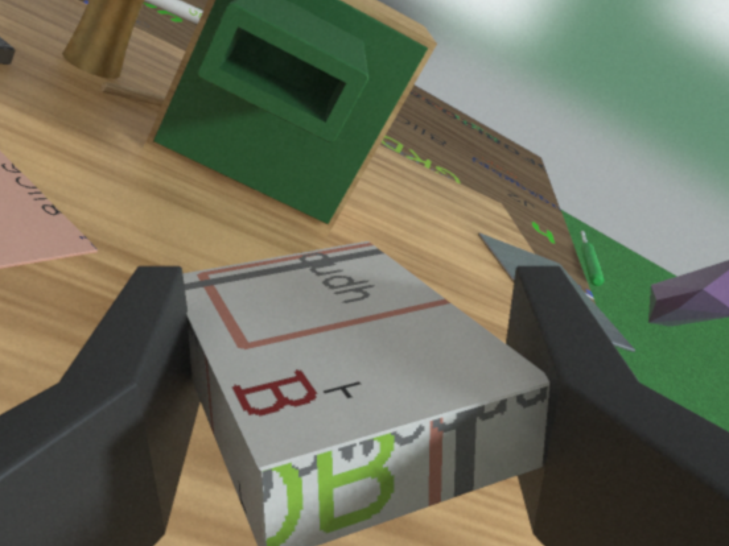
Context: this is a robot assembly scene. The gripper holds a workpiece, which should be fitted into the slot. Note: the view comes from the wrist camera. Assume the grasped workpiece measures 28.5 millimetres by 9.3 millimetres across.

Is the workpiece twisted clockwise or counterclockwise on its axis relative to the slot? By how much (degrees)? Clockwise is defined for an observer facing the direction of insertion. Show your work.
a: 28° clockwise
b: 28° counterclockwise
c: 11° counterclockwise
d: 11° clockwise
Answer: Across its leading end, its midline runs from (172, 307) to (368, 270)
Matched to the slot, that would run from (180, 258) to (358, 313)
So it's rolled about 28° counterclockwise
=> b
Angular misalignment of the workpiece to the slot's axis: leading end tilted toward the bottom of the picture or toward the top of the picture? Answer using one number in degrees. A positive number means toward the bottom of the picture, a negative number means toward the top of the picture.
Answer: 5
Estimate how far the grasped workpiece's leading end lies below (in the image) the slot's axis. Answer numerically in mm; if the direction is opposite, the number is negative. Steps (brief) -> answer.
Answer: Leading end at (275, 287), slot at (282, 75)
Gap along the axis ≈ 93.9 mm
Pushed straight in, it lands at (309, 111)
Its miss has a component of 36.0 px toward the bottom of the picture
Scale that way ≈ 3.7 px/mm
Offset = 36.0 / 3.7 = 9.7 mm
=> 9.7
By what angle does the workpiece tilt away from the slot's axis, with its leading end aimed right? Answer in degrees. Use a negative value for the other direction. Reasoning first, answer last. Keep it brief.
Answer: Leading end at (275, 287)
30 mm back along its center line: (366, 400)
If it were straight, that would be at (246, 440)
The difference has a component of 119.7 px right
At about 10.02 px/mm, that's 119.7 / 10.02 = 11.9 mm
Its tail end leans asin(11.9 / 30) = 23° that way, so its leading end points left
=> -23
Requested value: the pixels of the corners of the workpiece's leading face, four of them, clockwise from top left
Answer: (168, 275), (367, 240), (368, 298), (175, 339)
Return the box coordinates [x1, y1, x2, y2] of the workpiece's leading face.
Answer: [168, 240, 368, 339]
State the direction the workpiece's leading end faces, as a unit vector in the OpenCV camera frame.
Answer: [-0.40, -0.26, 0.88]
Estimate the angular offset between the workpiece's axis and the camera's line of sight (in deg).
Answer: 29°
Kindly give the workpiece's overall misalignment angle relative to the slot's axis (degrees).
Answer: 24°
